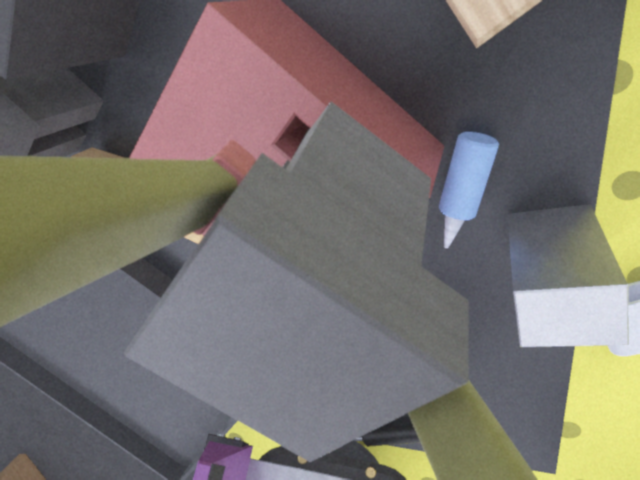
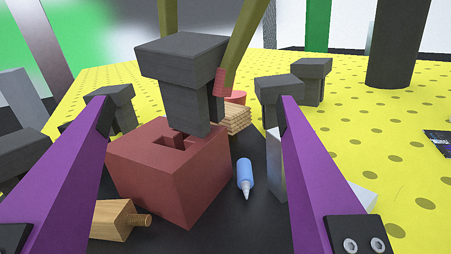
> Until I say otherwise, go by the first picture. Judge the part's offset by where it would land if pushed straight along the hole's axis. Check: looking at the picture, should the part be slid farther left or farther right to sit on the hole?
Farther left
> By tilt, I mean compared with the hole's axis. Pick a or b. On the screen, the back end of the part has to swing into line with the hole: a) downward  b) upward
b
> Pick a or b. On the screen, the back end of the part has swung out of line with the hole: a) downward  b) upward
a
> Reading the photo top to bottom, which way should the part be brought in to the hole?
Toward the bottom
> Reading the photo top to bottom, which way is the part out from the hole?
Toward the top
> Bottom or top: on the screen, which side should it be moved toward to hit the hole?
bottom
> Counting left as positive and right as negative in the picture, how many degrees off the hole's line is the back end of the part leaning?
-3°
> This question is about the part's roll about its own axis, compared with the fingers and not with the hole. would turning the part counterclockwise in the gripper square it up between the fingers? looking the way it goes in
no
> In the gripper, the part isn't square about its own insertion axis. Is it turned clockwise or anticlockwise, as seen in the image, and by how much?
anticlockwise, 6°
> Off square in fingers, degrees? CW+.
-6°
